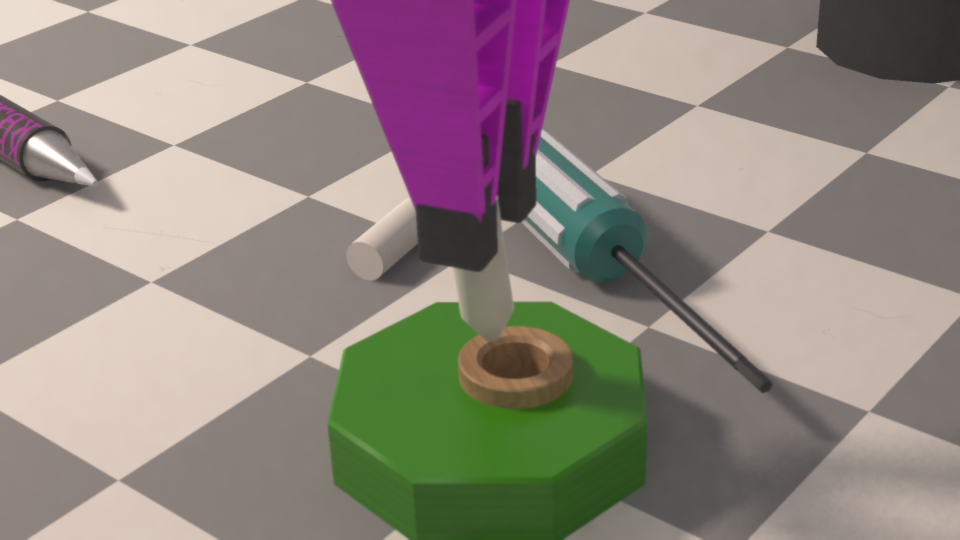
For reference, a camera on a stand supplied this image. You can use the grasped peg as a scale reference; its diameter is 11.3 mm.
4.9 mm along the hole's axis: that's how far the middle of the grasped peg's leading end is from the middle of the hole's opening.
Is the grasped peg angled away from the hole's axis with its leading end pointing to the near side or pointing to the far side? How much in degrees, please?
1° to the far side

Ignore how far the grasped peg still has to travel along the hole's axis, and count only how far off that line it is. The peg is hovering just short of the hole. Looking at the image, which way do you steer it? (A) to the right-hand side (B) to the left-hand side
A

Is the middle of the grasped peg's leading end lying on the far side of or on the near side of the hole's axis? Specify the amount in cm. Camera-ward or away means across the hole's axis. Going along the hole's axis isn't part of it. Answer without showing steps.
0.1 cm to the far side

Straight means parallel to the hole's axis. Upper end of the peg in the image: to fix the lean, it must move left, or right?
right

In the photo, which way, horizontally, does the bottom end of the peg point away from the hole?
Right

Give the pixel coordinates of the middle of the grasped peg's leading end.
[491, 336]

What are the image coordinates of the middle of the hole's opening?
[515, 356]

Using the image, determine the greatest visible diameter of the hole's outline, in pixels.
67

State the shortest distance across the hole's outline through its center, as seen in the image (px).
38

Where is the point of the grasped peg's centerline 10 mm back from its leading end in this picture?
[485, 297]

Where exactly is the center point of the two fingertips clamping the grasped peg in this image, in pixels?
[479, 232]

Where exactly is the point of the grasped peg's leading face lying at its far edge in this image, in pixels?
[491, 332]

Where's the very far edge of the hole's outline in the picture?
[514, 338]

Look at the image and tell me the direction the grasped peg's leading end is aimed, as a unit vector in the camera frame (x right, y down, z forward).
[0.14, 0.84, 0.52]

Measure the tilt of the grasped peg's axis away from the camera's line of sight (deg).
56

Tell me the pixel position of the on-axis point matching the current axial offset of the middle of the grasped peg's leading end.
[514, 337]

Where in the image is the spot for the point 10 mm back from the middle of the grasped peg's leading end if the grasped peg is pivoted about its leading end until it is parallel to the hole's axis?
[490, 296]

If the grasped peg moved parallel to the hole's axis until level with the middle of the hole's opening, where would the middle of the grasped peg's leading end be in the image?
[492, 356]
